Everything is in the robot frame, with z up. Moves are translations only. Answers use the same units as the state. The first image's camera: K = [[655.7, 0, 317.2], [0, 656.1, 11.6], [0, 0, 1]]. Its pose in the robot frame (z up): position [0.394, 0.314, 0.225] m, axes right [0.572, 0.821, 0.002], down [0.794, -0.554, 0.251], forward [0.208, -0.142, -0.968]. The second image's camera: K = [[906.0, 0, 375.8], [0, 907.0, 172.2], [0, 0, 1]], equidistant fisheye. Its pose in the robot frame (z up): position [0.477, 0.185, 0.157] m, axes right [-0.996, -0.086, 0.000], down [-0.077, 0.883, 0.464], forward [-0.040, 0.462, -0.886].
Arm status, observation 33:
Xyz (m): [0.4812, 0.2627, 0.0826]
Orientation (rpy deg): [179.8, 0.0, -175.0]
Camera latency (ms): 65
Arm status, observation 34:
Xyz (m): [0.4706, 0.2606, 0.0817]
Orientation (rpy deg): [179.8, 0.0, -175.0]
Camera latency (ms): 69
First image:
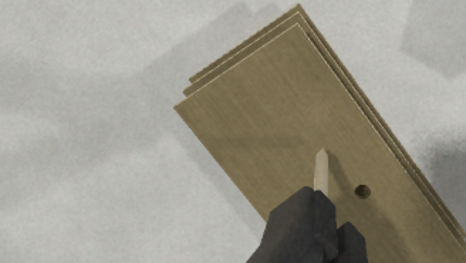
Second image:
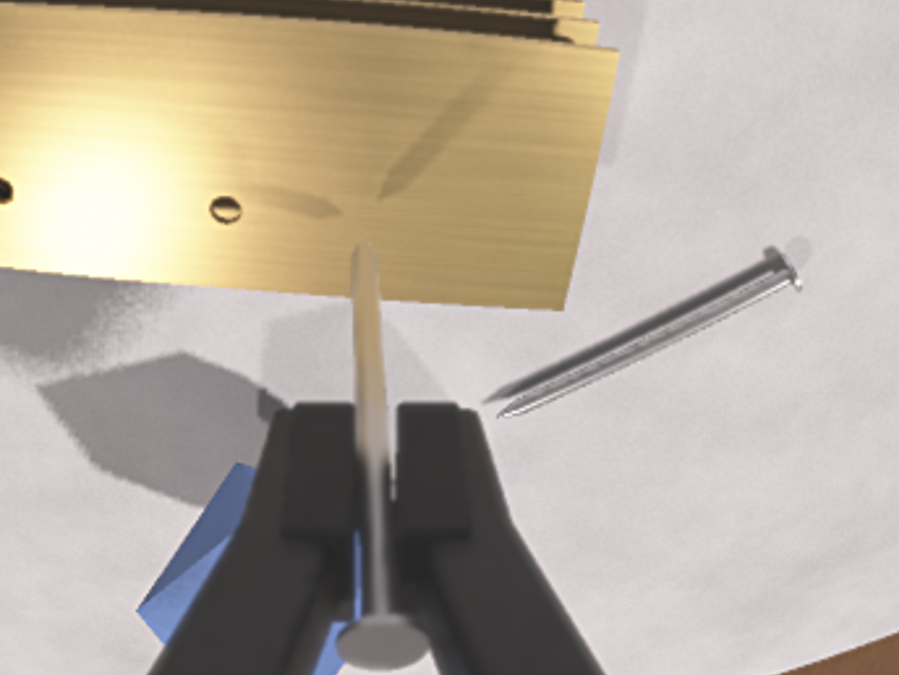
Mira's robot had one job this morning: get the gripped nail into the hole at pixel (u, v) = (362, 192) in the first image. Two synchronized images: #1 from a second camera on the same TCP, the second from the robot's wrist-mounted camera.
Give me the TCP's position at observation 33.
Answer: [0.4812, 0.2627, 0.0826]

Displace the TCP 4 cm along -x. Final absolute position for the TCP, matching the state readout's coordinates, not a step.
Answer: [0.4306, 0.2606, 0.0817]

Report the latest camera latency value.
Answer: 69 ms

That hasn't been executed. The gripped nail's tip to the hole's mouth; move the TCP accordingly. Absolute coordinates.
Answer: [0.4936, 0.2611, 0.0757]
